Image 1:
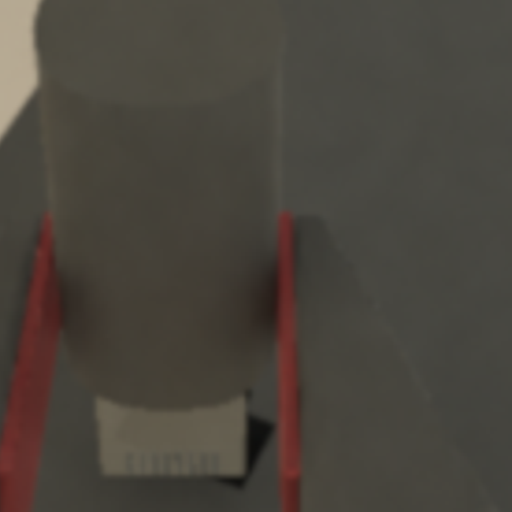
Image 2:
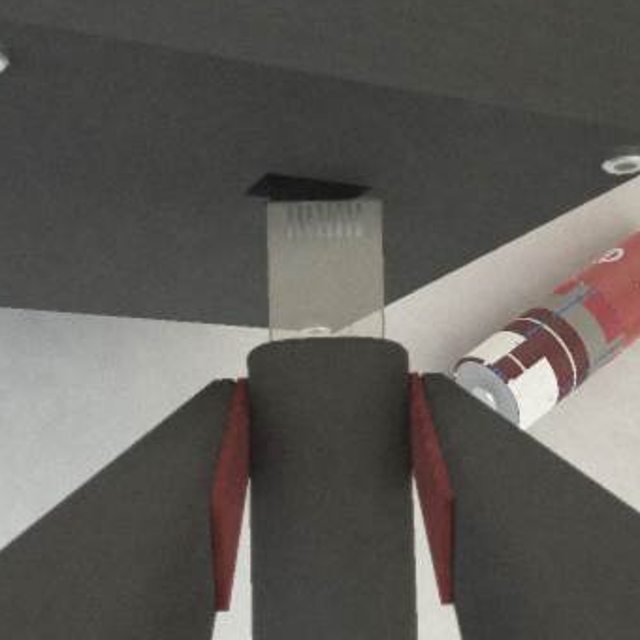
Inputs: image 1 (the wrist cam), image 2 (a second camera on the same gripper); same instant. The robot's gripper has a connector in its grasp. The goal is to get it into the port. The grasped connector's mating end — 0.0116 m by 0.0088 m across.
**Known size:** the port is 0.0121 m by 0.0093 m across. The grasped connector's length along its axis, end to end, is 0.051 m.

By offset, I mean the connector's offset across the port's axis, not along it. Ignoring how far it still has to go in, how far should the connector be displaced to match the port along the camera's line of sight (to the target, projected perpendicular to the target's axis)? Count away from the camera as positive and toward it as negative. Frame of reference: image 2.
+3.0 mm
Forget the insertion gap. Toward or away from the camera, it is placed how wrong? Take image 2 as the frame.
Too much toward the camera
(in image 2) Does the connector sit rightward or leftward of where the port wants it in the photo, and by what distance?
Rightward, 1.7 mm
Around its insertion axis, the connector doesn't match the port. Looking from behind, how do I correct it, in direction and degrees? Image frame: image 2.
Clockwise by 25°
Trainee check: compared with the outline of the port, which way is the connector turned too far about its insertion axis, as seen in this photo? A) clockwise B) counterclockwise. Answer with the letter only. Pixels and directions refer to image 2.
B
